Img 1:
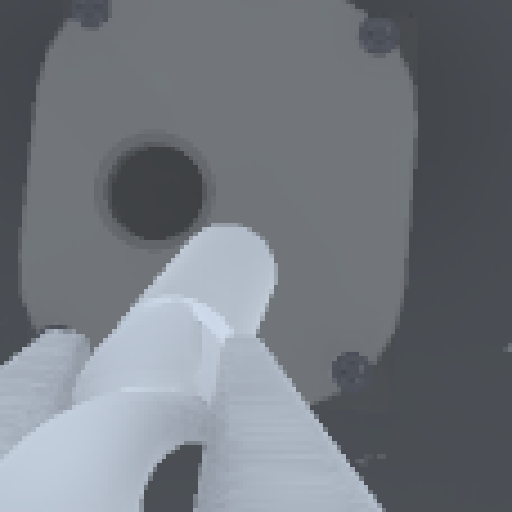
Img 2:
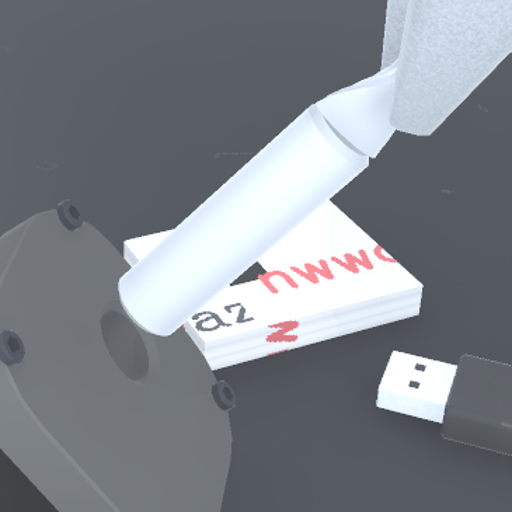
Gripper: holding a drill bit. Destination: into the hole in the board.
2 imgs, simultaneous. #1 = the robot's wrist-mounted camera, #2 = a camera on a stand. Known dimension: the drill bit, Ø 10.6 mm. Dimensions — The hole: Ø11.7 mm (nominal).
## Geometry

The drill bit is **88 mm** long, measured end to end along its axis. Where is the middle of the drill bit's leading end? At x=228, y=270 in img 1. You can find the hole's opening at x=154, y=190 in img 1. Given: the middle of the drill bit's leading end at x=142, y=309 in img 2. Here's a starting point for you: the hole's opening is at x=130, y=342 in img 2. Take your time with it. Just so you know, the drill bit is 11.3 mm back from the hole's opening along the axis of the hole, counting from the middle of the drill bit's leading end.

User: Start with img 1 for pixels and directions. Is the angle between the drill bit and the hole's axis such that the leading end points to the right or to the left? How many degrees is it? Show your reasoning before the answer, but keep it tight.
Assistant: Leading end at x=228, y=270
50 mm back along its center line: x=149, y=401
If it were straight, that would be at x=210, y=277
The difference has a component of 61.2 px to the left
At about 14.26 px/mm, that's 61.2 / 14.26 = 4.3 mm
Its rear end leans asin(4.3 / 50) = 5° that way, so its leading end points to the right
Answer: Right, 5 deg
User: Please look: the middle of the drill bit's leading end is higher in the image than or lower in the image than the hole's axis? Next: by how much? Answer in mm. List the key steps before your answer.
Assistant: Leading end at x=228, y=270, hole at x=154, y=190
Gap along the axis ≈ 11.3 mm
Pushed straight in, it lands at x=230, y=269
Its miss has a component of 77.0 px toward the bottom of the picture
Scale that way ≈ 8.52 px/mm
Offset = 77.0 / 8.52 = 9.0 mm
Answer: Lower, 9.0 mm
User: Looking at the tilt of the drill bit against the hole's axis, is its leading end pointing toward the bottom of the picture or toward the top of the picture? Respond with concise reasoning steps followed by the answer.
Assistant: Leading end at x=228, y=270
50 mm back along its center line: x=149, y=401
If it were straight, that would be at x=210, y=277
The difference has a component of 125.8 px toward the bottom of the picture
At about 13.99 px/mm, that's 125.8 / 13.99 = 9.0 mm
Its rear end leans asin(9.0 / 50) = 10° that way, so its leading end points toward the top of the picture
Answer: Up
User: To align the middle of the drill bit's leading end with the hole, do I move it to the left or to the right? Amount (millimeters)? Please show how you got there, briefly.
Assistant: Leading end at x=228, y=270, hole at x=154, y=190
Gap along the axis ≈ 11.3 mm
Pushed straight in, it lands at x=230, y=269
Its miss has a component of 77.2 px to the right
Scale that way ≈ 8.62 px/mm
Offset = 77.2 / 8.62 = 9.0 mm
Answer: Left, 9.0 mm
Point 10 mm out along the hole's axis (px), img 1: x=146, y=186
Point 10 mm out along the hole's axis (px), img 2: x=182, y=315
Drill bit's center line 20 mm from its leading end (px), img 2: x=240, y=222
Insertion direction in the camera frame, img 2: [-0.74, 0.46, 0.49]
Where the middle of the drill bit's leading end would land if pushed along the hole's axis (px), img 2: x=82, y=341
